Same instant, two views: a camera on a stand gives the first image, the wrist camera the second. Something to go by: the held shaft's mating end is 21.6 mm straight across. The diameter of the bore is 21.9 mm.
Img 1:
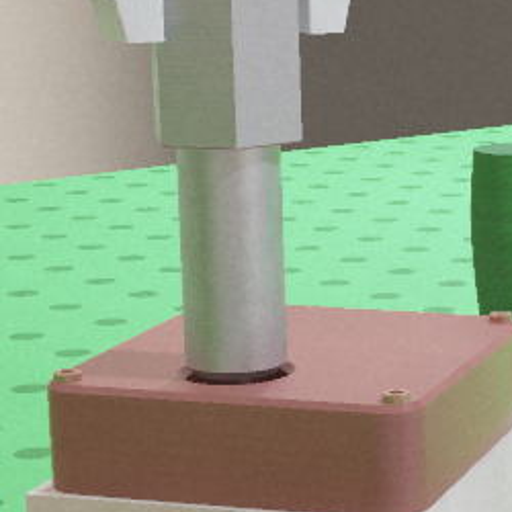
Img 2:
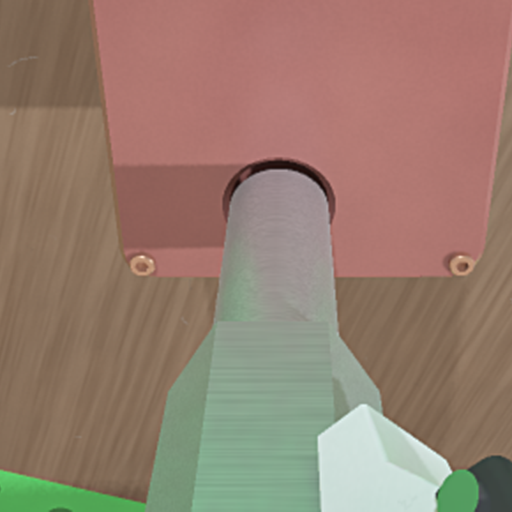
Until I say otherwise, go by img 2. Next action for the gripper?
It's lined up and straight, so guide it straight in.
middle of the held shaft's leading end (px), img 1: (237, 369)
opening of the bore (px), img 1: (236, 370)
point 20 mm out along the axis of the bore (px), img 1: (233, 279)
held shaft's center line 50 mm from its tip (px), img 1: (228, 137)
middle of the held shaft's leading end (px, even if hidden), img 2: (279, 206)
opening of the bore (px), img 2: (279, 206)
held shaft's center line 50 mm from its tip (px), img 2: (273, 391)
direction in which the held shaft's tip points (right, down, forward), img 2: [0.00, -0.41, 0.91]
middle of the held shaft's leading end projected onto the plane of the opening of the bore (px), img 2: (279, 206)
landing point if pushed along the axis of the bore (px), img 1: (237, 370)
